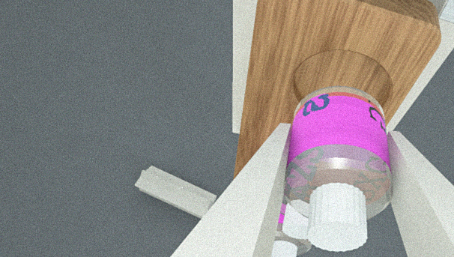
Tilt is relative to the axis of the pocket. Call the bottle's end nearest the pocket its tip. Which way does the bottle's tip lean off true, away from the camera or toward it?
Away
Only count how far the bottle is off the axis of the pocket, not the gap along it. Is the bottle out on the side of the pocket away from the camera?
No
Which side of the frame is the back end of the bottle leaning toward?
Right
